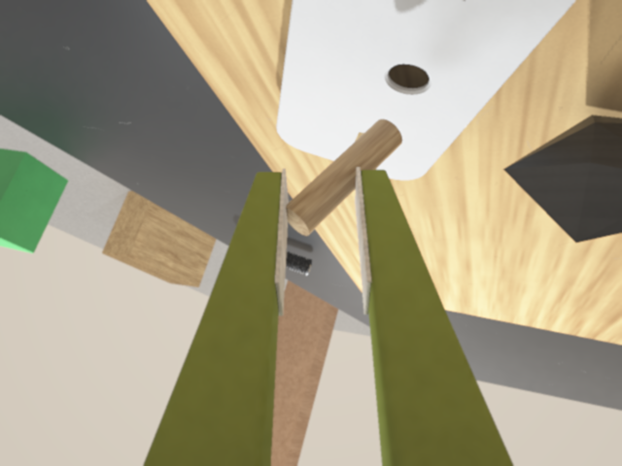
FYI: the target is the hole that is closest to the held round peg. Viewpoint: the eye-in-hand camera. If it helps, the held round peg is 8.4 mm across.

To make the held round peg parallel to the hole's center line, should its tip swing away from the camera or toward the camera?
Toward
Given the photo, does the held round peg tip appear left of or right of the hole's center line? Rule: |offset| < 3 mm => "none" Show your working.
Tip at [388, 133], hole at [407, 80]
Gap along the axis ≈ 15.8 mm
Pushed straight in, it lands at [402, 81]
Its miss has a component of 4.8 px left
Scale that way ≈ 3.9 px/mm
Offset = 4.8 / 3.9 = 1.2 mm
Answer: none
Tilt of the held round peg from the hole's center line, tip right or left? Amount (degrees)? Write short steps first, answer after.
Tip at [388, 133]
30 mm back along its center line: [307, 210]
If it were straight, that would be at [360, 243]
The difference has a component of 58.8 px left
At about 4.34 px/mm, that's 58.8 / 4.34 = 13.5 mm
Its back end leans asin(13.5 / 30) = 27° that way, so its tip points right
Answer: 27 degrees right
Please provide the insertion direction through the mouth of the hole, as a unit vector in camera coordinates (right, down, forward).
[0.27, -0.91, 0.31]
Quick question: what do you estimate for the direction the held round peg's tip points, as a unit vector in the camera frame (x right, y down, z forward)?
[0.68, -0.66, 0.33]
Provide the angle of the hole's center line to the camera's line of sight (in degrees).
53
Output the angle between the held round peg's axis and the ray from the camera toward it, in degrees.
57
